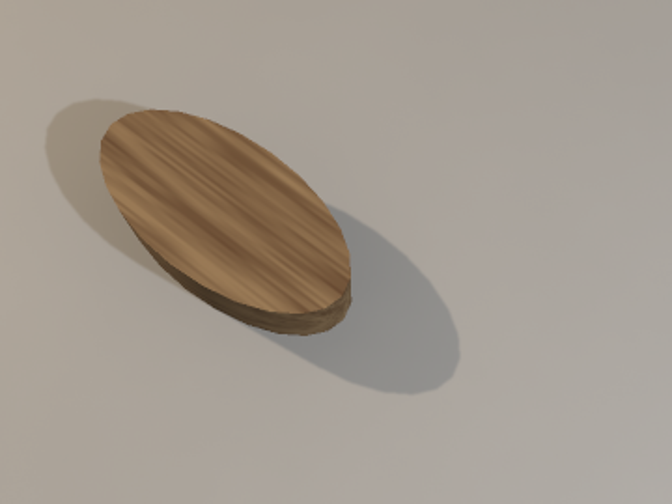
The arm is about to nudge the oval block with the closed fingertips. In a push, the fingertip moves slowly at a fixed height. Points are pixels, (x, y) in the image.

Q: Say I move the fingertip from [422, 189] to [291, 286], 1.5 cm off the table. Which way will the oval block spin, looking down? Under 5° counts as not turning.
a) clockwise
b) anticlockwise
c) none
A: a
